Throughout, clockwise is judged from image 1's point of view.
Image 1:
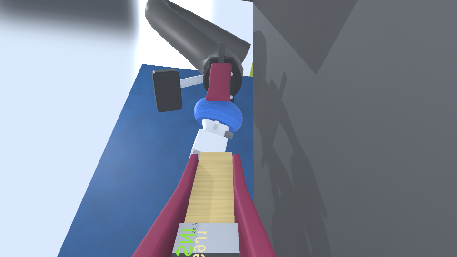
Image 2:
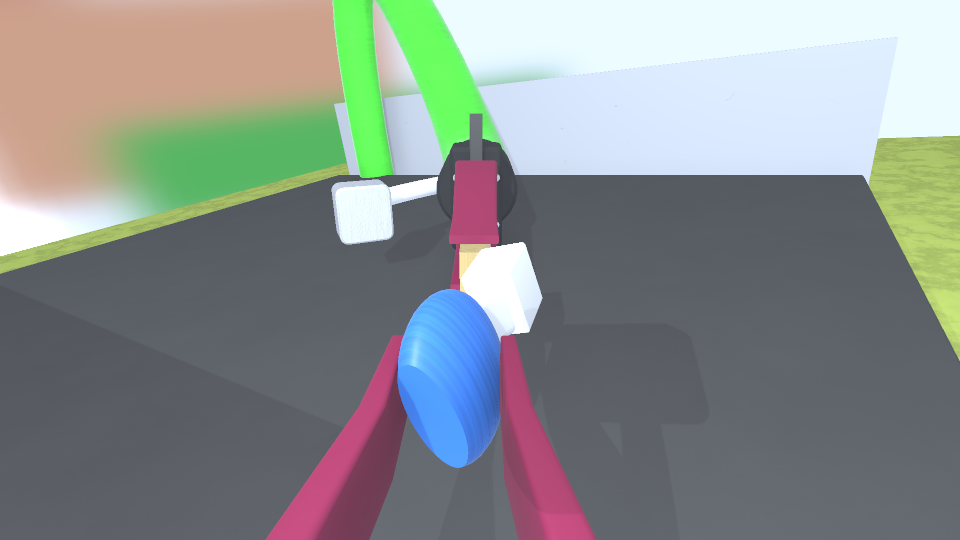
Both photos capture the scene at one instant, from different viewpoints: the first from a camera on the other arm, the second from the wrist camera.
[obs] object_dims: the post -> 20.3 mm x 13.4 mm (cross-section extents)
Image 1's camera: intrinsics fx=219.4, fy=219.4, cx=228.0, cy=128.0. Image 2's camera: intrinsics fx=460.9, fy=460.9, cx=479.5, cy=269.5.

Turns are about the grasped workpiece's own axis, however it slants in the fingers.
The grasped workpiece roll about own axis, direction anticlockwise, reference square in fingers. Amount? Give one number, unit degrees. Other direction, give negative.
-19.8
